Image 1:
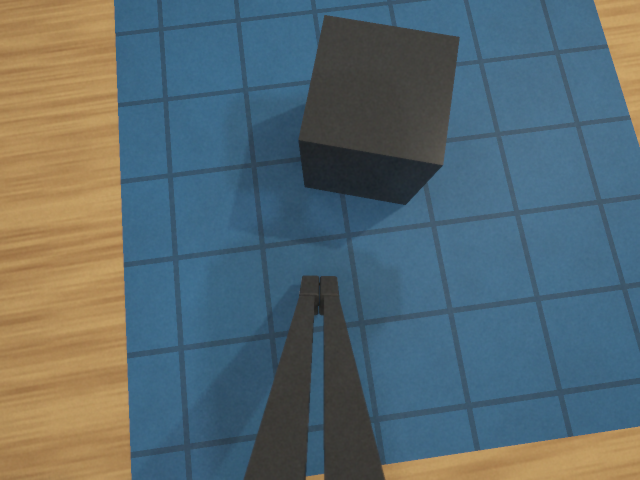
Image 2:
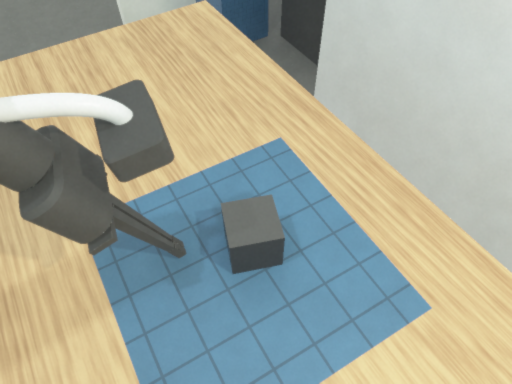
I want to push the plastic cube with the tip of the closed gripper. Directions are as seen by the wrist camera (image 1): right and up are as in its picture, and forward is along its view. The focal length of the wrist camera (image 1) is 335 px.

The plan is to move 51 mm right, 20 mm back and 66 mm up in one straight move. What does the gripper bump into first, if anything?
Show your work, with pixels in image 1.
Path of the gripper's tip: (319, 285) to (446, 126)
Height above the table: 6 mm to 37 mm
After 52 mm, a finger hits the plastic cube at (410, 184).
Answer: The plastic cube
